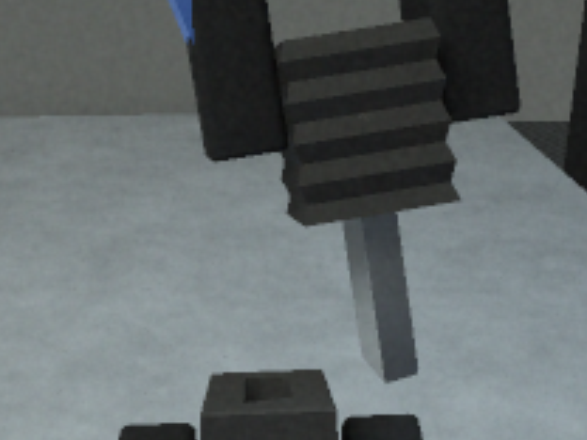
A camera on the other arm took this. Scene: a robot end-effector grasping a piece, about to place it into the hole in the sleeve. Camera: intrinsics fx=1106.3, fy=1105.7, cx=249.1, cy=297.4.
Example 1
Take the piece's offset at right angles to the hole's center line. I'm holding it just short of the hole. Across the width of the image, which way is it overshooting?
To the right.
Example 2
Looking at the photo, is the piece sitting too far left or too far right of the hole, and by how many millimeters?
Too far right, 15.0 mm
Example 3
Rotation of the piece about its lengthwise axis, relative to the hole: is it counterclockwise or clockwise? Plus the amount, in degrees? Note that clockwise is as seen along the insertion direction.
Counterclockwise, 5°
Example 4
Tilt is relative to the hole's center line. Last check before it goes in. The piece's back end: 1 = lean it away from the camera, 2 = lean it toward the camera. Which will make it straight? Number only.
1
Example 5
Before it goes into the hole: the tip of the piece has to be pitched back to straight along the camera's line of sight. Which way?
Toward the lens
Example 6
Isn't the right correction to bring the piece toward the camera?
Yes
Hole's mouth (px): (267, 388)
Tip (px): (390, 367)
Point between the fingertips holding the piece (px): (356, 136)
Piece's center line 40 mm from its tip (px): (344, 41)
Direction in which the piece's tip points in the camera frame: [0.16, 0.97, 0.16]
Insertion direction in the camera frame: [0.04, 0.99, 0.09]
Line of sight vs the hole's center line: 80°
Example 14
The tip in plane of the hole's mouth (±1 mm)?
Yes
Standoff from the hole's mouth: 0.08 cm
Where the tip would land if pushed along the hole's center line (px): (391, 374)
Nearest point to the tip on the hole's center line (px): (267, 381)
